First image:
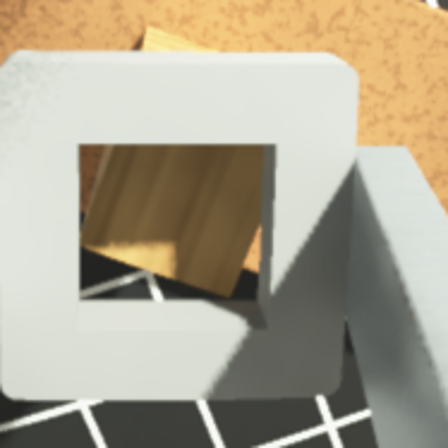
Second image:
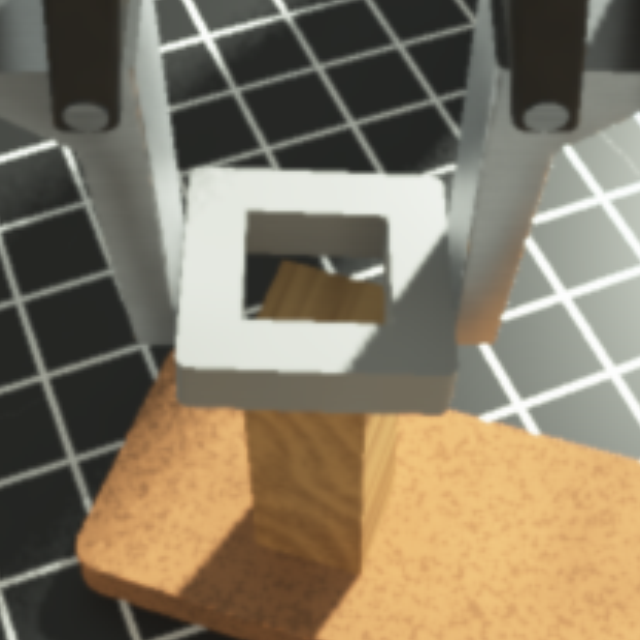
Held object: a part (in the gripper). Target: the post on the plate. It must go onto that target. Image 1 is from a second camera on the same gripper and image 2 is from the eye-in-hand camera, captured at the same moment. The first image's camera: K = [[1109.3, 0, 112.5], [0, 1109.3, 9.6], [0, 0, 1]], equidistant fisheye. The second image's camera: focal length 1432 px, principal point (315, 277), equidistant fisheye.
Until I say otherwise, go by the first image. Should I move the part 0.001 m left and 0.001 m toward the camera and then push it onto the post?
Not yet. That move goes the wrong way. Tilt the part's back end 4.2 degrees left and 2.2 degrees away from the camera, pivoting on its leading end. Roll it 19.1 degrees clockwise, as seen from its back end. Move the part 0.001 m right and 0.001 m toward the camera. Then guide it straight on.
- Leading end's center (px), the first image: (170, 215)
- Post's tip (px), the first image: (182, 199)
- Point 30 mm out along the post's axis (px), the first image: (181, 305)
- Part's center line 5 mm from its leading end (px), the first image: (173, 229)
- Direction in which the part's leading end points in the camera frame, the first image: [-0.01, -0.09, 1.00]
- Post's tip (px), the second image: (323, 323)
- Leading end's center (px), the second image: (313, 308)
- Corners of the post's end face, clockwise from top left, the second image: (283, 259), (405, 291), (365, 392), (237, 357)
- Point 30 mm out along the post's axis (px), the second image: (320, 171)
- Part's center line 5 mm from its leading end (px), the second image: (315, 283)
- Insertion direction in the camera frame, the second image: [0.01, 0.64, 0.77]
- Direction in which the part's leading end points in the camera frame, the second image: [-0.06, 0.67, 0.74]
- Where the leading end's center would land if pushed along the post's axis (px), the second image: (314, 327)
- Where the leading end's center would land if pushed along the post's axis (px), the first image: (171, 204)
